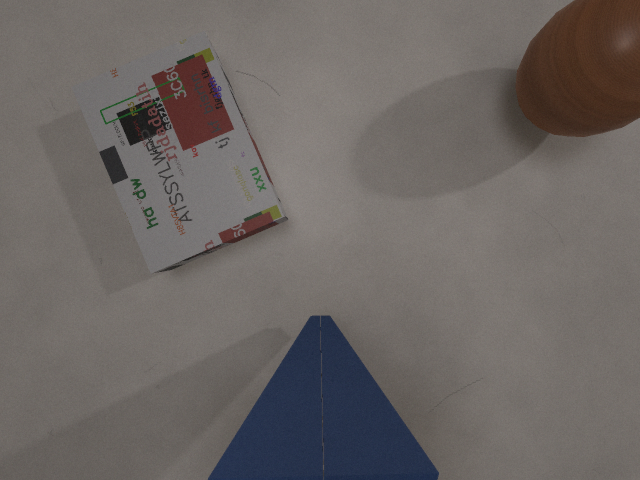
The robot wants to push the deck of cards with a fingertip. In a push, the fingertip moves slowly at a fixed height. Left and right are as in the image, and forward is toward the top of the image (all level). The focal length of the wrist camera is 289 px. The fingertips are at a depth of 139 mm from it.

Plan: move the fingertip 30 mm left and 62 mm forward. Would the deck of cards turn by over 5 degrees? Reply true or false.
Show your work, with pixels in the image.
The push goes from (320, 320) to (258, 192).
In the image, it goes mostly up.
The center of mass is at (187, 157).
The push's line passes right of the center of mass.
Pushing up, right of the center of mass, turns it counterclockwise.
Answer: true
